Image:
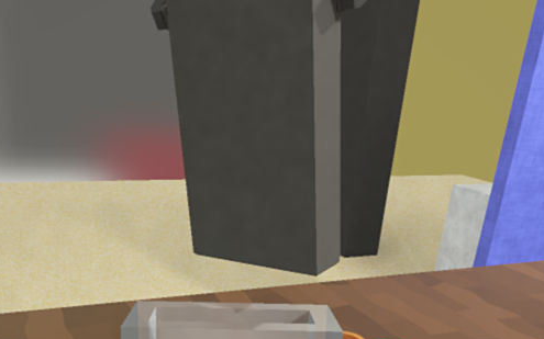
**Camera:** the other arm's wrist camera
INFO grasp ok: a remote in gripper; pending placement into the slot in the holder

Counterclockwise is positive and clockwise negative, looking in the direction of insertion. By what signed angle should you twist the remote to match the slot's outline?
+38°
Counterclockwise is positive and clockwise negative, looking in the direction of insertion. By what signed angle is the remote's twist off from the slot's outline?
-38°
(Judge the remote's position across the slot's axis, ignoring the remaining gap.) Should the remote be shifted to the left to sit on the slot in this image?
Yes
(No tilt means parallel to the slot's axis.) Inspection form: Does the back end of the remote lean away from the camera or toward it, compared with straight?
The back end leans 8° toward the camera.
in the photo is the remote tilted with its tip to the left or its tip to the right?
right
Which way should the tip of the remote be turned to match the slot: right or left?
Left
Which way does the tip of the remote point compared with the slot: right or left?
Right
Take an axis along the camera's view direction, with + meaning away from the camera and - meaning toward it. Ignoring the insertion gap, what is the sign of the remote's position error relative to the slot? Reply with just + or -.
+
